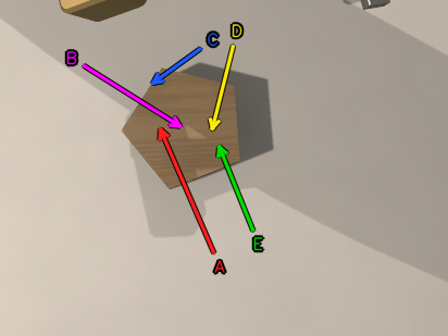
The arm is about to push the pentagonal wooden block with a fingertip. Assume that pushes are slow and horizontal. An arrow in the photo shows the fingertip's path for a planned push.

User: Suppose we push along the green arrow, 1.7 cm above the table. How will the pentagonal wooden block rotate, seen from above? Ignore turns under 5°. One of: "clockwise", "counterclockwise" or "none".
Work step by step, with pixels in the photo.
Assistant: The push goes from (253, 230) to (219, 146).
In the photo, it goes mostly up.
The center of mass is at (186, 129).
The push's line passes right of the center of mass.
Pushing up, right of the center of mass, turns it counterclockwise.
Answer: counterclockwise
